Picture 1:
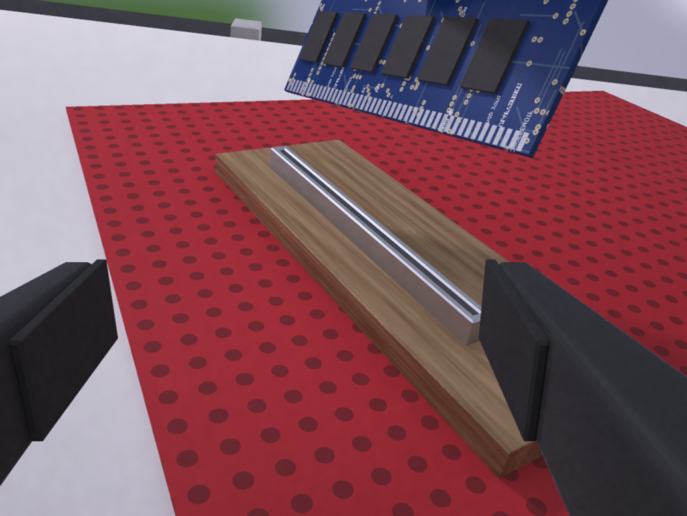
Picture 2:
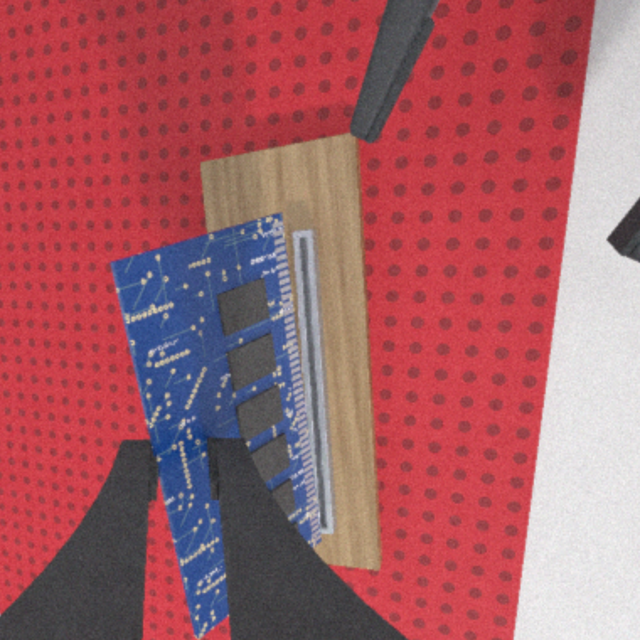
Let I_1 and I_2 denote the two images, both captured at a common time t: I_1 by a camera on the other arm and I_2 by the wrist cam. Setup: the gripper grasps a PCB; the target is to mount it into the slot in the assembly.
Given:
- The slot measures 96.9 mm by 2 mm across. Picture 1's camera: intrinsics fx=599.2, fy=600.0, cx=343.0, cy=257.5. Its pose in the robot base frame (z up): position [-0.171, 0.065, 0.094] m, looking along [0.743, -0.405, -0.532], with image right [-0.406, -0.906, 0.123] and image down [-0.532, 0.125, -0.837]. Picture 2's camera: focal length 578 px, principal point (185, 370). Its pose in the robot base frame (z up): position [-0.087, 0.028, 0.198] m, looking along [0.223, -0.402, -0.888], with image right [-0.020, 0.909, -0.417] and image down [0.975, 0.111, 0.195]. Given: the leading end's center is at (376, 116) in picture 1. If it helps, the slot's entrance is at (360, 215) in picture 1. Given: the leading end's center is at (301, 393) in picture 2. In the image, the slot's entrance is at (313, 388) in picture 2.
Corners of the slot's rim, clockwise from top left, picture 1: (282, 151), (287, 150), (473, 306), (467, 308)
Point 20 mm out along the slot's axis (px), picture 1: (370, 148)
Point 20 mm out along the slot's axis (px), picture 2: (298, 403)
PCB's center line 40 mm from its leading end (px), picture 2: (190, 456)
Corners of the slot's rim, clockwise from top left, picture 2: (299, 244), (305, 243), (325, 522), (320, 522)
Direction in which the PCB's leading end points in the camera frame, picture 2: [0.76, -0.35, 0.55]
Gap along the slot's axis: 31.5 mm
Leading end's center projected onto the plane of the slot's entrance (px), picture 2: (325, 370)
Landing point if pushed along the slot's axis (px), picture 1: (359, 227)
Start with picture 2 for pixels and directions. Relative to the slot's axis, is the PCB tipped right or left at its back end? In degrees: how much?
Left, 26°
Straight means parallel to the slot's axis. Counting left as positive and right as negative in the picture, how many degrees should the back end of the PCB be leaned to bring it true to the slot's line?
-26°
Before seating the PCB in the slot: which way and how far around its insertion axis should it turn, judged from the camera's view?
counterclockwise 3°
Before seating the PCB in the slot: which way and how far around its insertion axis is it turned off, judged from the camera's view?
clockwise 3°
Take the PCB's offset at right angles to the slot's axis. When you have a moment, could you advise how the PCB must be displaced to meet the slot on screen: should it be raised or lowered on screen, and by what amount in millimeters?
Lowered, 6.4 mm
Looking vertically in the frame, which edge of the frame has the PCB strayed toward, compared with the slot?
The top edge
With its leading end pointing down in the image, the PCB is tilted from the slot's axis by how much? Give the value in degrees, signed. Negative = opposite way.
-13
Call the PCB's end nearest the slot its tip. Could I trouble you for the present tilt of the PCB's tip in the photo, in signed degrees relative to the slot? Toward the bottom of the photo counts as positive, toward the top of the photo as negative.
-13°
